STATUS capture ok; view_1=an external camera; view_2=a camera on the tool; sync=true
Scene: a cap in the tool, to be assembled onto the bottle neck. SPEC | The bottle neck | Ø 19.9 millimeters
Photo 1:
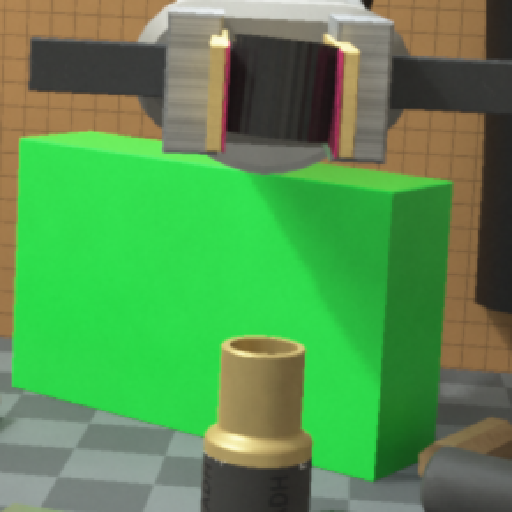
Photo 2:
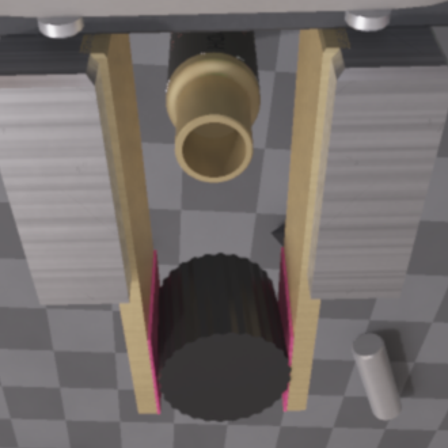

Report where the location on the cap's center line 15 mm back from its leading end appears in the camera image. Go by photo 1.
(283, 71)

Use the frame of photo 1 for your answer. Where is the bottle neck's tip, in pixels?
(263, 345)

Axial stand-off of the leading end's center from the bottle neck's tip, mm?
50 mm

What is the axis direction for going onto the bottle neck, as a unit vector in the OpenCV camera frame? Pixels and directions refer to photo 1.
[-0.05, 0.99, 0.15]

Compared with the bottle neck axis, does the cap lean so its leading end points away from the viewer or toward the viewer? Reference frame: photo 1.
Toward

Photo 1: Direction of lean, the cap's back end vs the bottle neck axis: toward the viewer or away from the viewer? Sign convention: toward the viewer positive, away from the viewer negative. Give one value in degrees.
-4

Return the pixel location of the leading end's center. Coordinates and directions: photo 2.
(216, 300)

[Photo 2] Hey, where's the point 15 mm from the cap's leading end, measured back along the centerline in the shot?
(222, 351)

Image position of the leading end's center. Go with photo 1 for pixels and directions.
(275, 136)

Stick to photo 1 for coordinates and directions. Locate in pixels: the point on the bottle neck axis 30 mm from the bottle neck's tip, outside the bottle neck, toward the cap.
(270, 220)

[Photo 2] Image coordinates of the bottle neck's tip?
(214, 150)

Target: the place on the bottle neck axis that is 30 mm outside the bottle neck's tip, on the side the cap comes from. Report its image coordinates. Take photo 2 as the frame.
(215, 227)

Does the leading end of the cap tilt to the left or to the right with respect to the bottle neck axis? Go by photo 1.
Left

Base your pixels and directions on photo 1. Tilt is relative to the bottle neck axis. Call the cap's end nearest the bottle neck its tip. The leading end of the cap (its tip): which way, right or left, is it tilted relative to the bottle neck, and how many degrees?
Left, 4°

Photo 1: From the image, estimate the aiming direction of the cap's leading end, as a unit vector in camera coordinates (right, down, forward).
[-0.12, 0.99, 0.08]

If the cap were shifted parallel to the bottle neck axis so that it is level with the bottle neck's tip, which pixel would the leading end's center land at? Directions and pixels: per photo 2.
(213, 159)

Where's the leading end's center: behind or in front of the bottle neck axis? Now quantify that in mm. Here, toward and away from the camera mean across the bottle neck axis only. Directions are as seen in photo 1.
In front, 3 mm

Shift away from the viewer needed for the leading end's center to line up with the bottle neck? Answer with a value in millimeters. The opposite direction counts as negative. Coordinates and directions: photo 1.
3

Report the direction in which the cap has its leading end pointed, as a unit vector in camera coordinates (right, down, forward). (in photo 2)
[-0.08, -0.70, 0.71]

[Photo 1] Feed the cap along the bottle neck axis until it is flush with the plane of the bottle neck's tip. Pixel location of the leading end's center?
(263, 348)

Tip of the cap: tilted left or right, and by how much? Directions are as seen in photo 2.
Left by 4°

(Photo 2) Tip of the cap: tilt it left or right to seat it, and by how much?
Right by 4°
